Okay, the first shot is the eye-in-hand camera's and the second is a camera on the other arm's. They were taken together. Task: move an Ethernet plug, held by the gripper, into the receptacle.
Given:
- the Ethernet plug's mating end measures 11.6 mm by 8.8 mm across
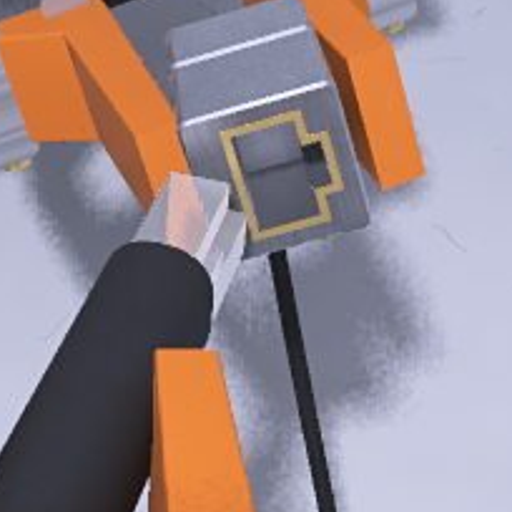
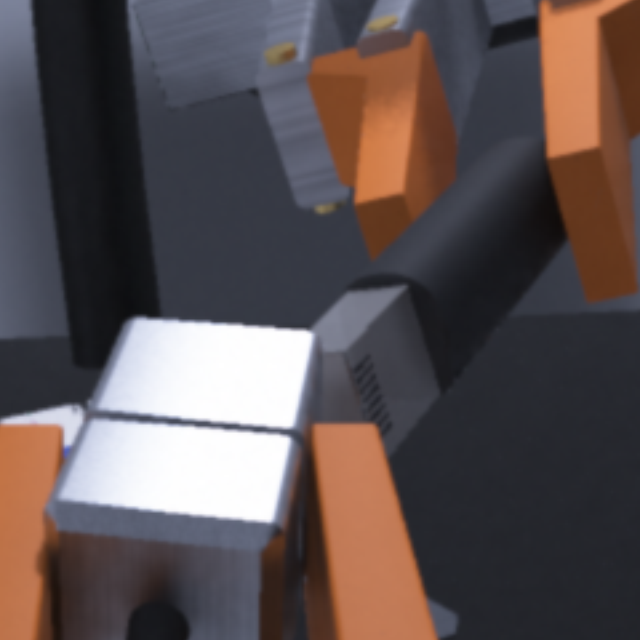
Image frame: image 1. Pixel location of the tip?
(197, 220)
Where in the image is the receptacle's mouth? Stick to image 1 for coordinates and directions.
(276, 176)
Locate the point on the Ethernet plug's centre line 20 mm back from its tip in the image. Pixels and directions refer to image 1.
(145, 325)
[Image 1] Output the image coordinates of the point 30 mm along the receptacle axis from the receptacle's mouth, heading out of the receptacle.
(313, 317)
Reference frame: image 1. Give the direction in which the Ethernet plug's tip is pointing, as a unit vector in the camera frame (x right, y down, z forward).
[0.35, -0.45, 0.82]
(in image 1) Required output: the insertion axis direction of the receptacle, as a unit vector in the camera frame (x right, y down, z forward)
[0.03, -0.39, 0.92]
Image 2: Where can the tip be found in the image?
(331, 411)
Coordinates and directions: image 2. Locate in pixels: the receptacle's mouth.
(222, 414)
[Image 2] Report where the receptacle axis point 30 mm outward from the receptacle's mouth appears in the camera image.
(265, 268)
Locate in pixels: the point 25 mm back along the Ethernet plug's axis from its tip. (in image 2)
(432, 299)
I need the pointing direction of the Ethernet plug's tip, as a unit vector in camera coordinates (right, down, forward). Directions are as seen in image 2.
[-0.49, 0.34, -0.80]
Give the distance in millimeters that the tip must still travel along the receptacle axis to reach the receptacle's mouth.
3.5 mm
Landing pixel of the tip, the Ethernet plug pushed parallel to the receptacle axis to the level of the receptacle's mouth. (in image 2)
(327, 432)
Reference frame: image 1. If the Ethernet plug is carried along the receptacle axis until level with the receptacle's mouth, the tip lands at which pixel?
(194, 206)
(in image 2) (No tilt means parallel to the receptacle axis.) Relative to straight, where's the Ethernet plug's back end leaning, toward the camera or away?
It's leaning toward the camera.
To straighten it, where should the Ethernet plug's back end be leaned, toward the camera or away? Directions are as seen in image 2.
It should be leaned away from the camera.
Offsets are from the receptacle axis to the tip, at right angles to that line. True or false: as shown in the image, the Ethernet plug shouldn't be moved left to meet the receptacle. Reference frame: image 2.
False
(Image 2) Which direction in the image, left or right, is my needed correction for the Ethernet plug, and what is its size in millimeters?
Left, 9.6 mm
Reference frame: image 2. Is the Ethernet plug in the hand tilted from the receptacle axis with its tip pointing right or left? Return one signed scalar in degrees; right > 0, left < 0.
-19
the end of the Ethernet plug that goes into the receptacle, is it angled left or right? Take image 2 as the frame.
left
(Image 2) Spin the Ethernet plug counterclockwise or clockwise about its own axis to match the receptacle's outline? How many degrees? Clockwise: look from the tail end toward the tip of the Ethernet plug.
21° counterclockwise
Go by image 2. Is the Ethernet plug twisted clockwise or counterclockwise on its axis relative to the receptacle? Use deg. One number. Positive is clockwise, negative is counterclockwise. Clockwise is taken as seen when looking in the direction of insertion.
21
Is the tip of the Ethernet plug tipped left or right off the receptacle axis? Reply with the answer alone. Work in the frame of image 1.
Right
